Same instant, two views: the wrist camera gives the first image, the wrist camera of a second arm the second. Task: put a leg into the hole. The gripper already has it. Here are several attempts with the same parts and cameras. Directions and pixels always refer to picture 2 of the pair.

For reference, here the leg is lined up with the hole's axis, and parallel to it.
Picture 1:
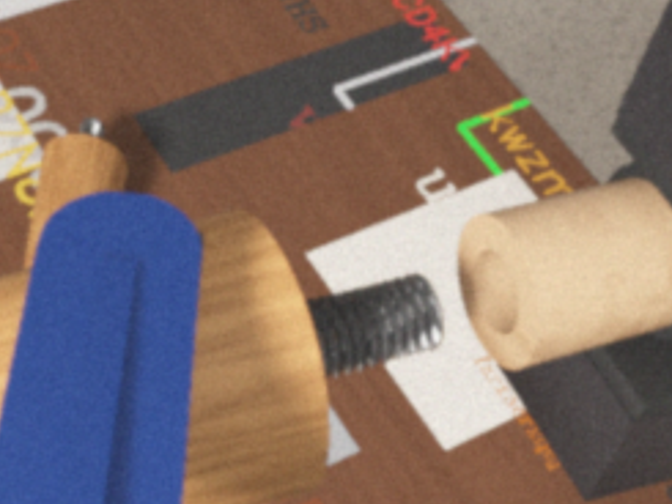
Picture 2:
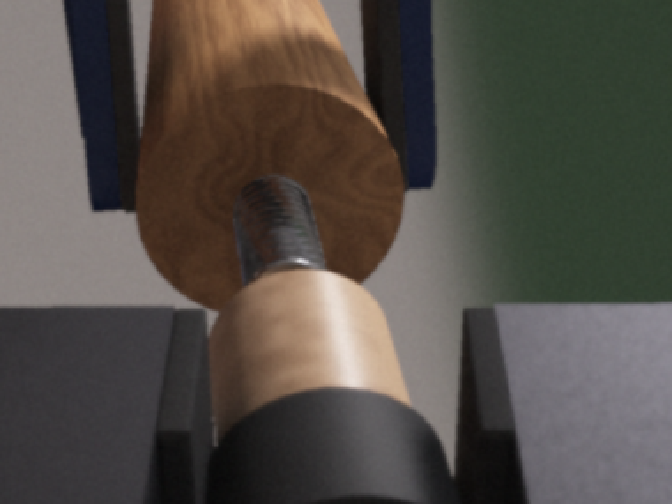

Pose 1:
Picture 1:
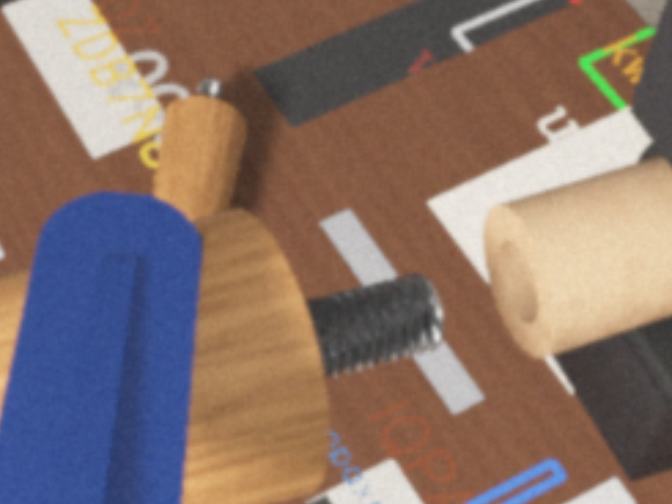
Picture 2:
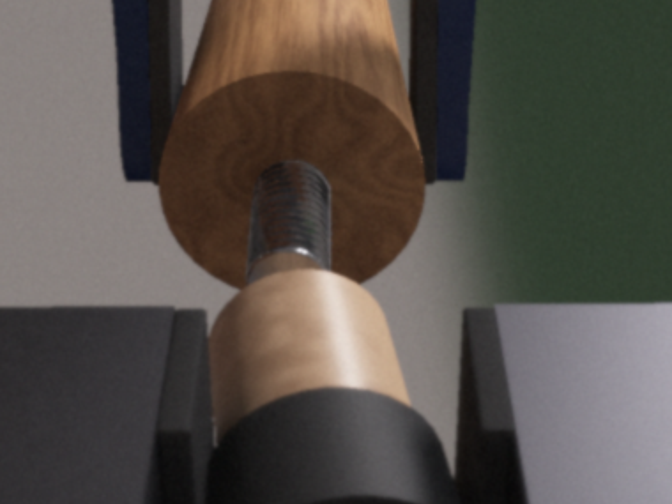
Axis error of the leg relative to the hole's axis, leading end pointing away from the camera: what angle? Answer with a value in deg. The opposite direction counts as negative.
1

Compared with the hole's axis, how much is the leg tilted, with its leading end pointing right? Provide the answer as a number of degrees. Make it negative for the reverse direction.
-8
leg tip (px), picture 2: (287, 285)
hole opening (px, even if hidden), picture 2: (298, 347)
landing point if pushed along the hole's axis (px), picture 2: (299, 347)
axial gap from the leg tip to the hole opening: 9.9 mm

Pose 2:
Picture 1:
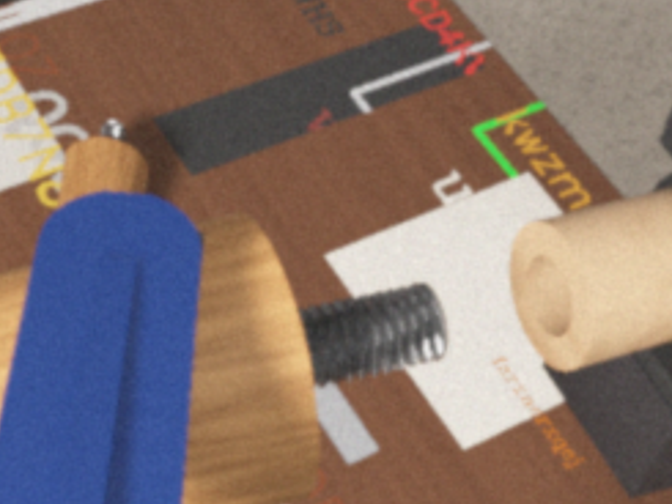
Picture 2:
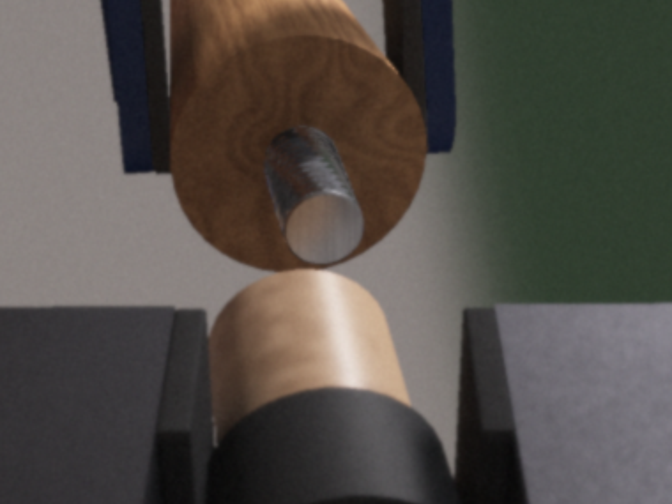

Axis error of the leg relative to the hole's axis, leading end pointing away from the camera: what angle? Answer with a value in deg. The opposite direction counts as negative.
-3

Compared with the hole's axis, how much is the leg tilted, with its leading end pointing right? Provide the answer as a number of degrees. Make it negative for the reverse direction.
2
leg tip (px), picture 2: (324, 229)
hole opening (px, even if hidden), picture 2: (298, 347)
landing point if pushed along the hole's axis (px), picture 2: (347, 321)
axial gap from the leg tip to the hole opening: 15.6 mm

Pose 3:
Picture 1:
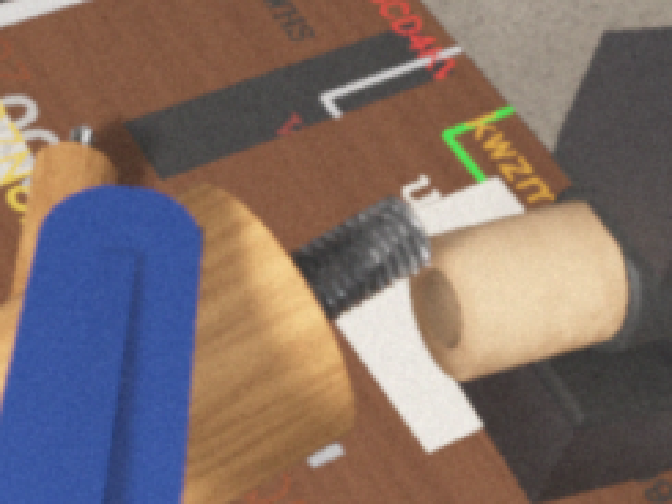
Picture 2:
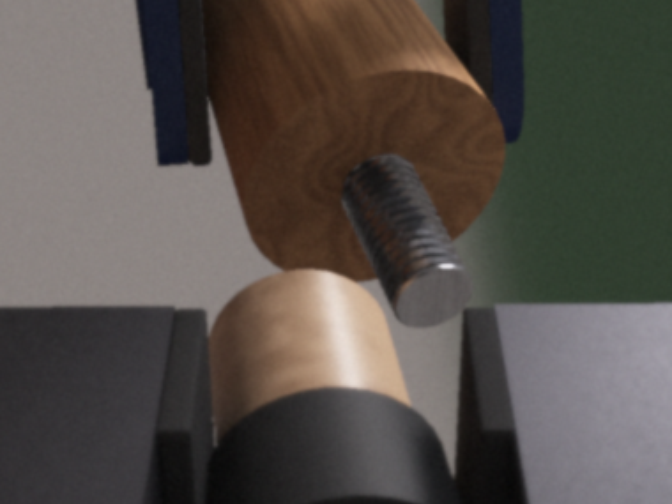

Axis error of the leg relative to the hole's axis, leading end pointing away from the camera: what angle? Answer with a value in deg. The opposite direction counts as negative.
14

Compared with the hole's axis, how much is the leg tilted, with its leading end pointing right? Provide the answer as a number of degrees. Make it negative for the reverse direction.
7
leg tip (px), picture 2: (434, 299)
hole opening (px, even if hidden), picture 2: (298, 347)
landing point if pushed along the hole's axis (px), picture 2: (447, 338)
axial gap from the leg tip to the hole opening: 6.2 mm

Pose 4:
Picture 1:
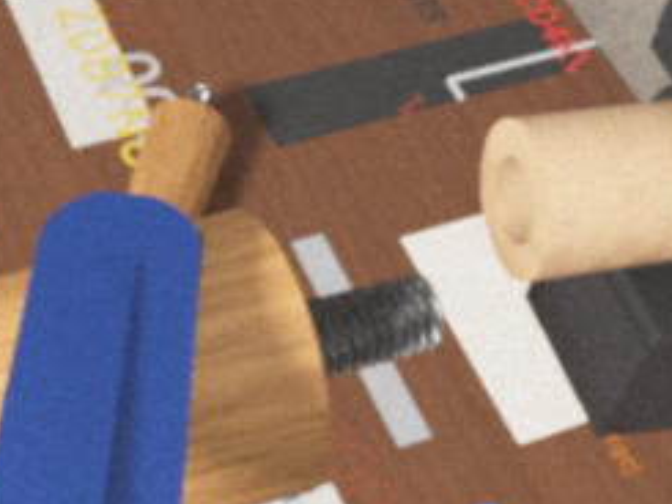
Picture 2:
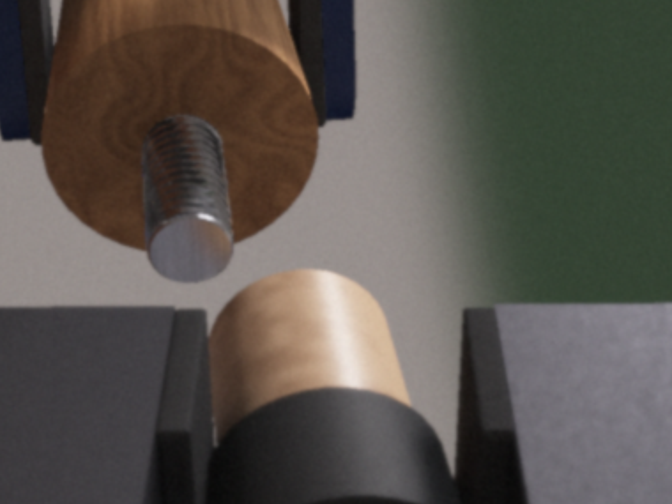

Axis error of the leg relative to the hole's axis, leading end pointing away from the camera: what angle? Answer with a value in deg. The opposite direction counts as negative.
7
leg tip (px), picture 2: (190, 251)
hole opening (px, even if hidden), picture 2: (298, 347)
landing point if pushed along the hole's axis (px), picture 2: (196, 308)
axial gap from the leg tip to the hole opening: 9.2 mm

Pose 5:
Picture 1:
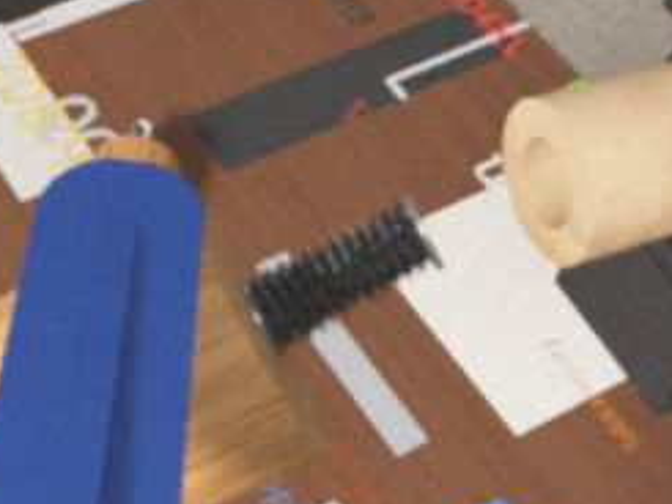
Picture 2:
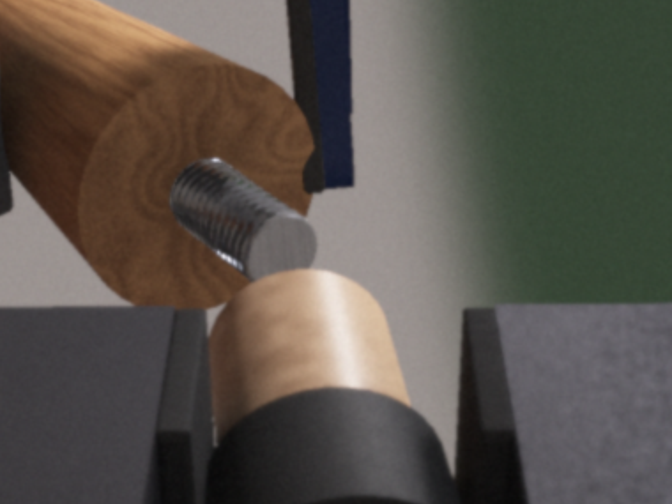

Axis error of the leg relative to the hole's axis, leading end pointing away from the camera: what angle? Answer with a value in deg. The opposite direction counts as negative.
-2

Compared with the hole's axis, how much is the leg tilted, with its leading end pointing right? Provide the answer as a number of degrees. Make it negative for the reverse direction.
25
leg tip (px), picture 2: (282, 253)
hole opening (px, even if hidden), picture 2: (298, 347)
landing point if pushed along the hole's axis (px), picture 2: (298, 333)
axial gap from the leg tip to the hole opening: 13.1 mm
